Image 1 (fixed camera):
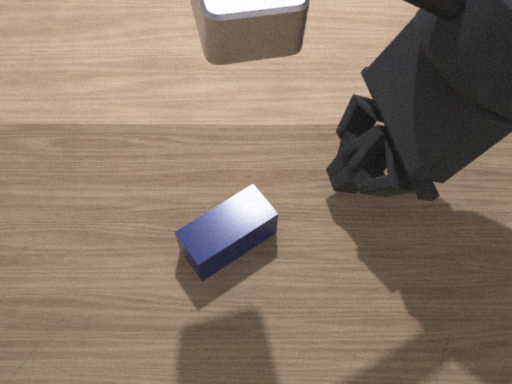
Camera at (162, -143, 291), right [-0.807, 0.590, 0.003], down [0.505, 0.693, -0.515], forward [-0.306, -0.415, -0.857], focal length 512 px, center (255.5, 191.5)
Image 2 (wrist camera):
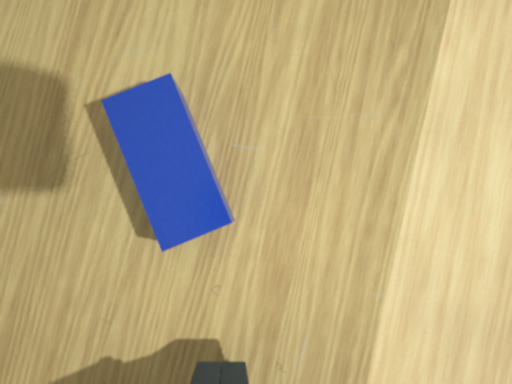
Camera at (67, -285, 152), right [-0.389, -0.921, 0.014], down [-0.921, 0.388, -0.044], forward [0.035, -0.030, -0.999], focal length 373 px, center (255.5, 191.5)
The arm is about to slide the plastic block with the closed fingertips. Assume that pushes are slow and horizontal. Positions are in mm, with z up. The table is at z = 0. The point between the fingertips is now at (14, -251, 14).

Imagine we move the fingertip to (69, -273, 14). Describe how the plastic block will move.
It slides, and turns counterclockwise by about 10° (seen from above).

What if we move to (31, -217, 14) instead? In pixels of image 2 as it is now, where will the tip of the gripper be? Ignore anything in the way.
(117, 373)

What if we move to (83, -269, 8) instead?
(197, 185)
